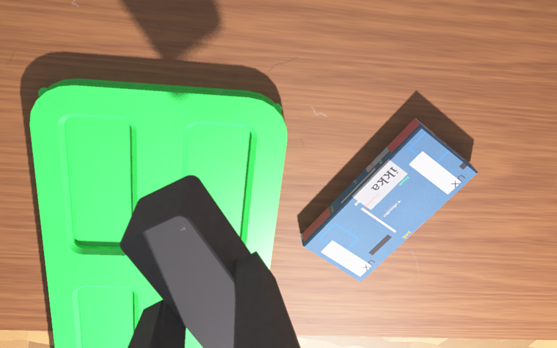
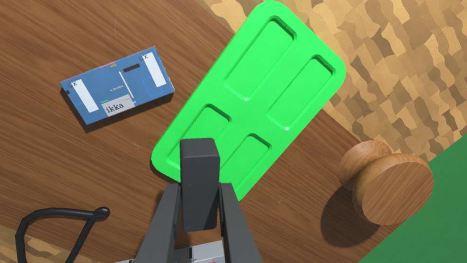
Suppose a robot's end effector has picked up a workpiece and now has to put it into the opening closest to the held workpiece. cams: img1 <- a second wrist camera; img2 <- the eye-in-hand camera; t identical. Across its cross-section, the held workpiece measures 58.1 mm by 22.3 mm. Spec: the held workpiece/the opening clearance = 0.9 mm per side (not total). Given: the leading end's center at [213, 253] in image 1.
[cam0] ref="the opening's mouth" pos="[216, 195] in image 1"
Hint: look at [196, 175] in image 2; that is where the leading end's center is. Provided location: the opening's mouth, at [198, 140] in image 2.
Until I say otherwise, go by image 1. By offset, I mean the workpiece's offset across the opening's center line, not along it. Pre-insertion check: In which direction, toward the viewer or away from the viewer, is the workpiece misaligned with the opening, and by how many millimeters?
Toward the viewer, 5.6 mm
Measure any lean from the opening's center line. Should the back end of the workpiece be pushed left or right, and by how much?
Right, 6°
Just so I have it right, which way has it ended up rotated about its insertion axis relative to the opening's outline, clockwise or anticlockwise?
Anticlockwise
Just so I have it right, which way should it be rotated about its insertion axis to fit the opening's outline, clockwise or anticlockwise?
Clockwise
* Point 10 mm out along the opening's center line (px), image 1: [216, 208]
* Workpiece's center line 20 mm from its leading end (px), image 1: [206, 295]
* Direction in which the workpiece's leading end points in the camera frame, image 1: [0.00, -0.48, 0.88]
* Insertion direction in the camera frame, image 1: [-0.10, -0.49, 0.87]
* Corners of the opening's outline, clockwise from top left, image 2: [207, 103], [231, 120], [190, 173], [166, 159]
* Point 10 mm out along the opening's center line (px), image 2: [198, 145]
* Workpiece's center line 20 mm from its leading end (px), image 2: [200, 194]
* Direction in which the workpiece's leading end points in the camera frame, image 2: [-0.22, -0.44, 0.87]
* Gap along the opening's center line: 45.3 mm
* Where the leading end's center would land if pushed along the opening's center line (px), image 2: [195, 146]
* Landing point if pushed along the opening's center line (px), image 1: [213, 183]
